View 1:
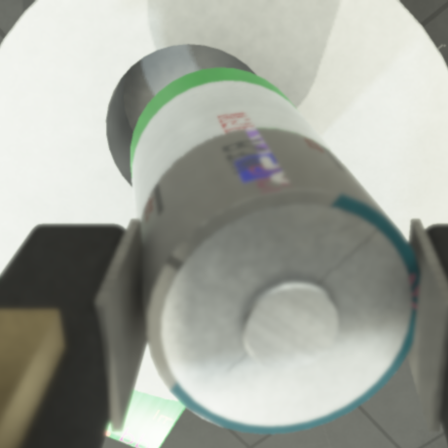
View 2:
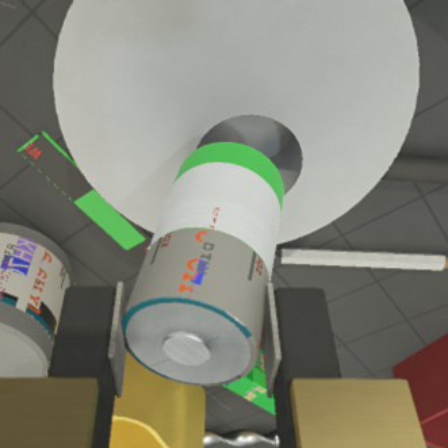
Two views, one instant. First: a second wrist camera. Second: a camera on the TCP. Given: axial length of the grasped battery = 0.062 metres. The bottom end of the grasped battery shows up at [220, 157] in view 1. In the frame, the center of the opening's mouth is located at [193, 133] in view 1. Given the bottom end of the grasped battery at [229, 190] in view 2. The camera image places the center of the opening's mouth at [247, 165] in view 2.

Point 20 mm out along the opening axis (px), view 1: [187, 166]
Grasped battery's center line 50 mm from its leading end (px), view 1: [272, 280]
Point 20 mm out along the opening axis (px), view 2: [248, 204]
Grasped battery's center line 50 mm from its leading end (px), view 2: [196, 311]
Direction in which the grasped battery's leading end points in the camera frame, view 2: [0.20, -0.75, 0.63]
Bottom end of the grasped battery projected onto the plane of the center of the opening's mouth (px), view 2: [230, 163]
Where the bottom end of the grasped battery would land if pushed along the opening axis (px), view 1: [221, 135]

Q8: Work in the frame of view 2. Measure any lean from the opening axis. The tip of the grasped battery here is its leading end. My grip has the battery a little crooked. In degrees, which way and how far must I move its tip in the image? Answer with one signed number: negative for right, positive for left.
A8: 9°

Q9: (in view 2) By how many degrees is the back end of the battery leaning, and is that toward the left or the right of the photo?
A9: 9°, toward the left.

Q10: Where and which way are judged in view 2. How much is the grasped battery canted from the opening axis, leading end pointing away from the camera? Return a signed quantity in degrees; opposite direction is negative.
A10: 1

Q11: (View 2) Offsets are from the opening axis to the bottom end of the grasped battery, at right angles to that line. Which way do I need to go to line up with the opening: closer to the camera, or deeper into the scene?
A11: Deeper into the scene.

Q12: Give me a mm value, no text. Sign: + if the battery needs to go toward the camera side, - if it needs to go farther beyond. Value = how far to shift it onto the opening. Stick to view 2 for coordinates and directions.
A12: -0.9

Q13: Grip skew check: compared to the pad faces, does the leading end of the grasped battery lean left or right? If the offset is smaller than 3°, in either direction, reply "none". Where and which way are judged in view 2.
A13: Right
